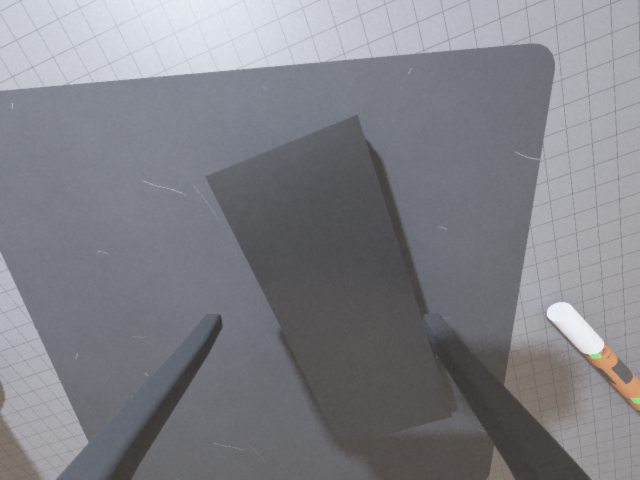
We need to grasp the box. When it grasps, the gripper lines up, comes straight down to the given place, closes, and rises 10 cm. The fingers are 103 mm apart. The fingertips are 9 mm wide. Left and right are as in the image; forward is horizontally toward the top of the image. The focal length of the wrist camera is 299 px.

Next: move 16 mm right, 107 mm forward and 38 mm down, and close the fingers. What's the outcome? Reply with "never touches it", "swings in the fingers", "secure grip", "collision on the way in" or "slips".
never touches it

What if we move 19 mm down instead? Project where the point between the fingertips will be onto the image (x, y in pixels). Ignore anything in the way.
(322, 301)

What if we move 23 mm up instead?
(321, 351)
